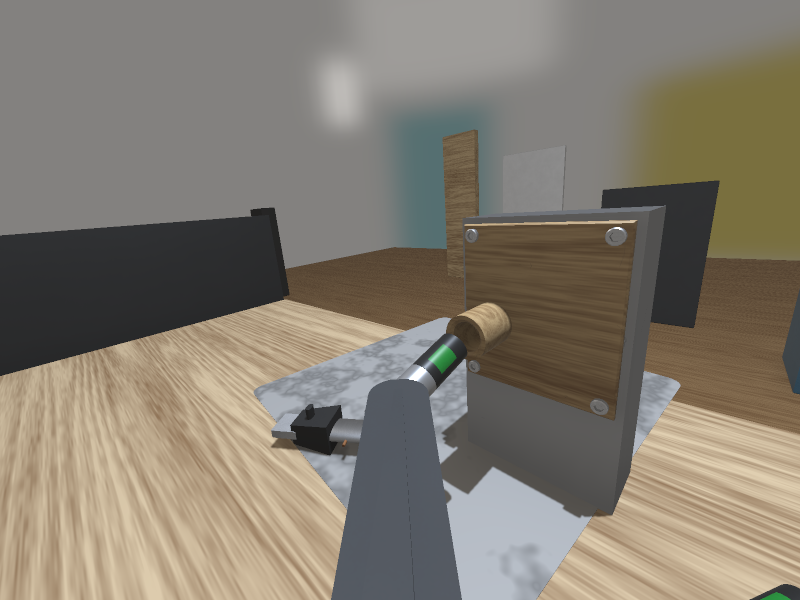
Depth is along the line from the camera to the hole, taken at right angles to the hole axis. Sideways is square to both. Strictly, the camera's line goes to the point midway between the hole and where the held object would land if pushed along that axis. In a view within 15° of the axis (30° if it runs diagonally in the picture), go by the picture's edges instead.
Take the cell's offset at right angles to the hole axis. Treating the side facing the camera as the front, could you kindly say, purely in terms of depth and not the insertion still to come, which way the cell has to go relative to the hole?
Toward the front
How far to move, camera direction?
2 mm toward the camera.
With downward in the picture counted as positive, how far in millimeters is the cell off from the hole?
+1 mm
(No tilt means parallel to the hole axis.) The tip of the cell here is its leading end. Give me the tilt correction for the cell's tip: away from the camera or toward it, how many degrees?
Away from the camera, 11°
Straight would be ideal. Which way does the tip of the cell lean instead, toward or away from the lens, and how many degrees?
Toward the lens, 11°
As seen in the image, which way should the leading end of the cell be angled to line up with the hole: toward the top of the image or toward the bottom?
bottom
